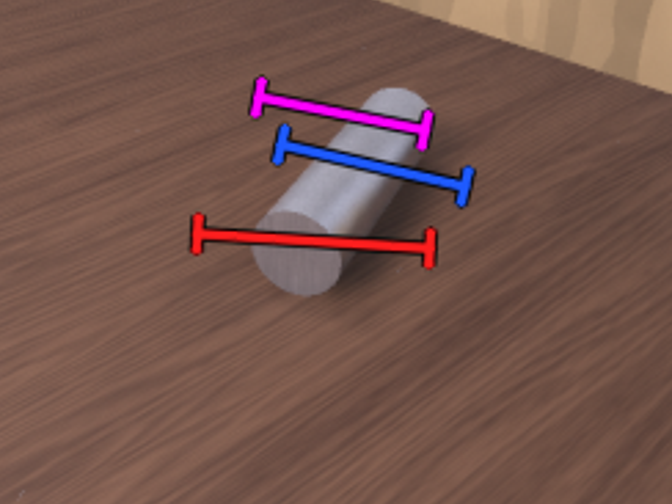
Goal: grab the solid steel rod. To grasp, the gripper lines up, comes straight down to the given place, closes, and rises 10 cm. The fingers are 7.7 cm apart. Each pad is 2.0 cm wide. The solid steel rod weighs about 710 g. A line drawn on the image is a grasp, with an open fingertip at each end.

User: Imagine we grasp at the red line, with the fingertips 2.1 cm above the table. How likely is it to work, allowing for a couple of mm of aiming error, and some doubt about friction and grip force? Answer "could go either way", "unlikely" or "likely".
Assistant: unlikely
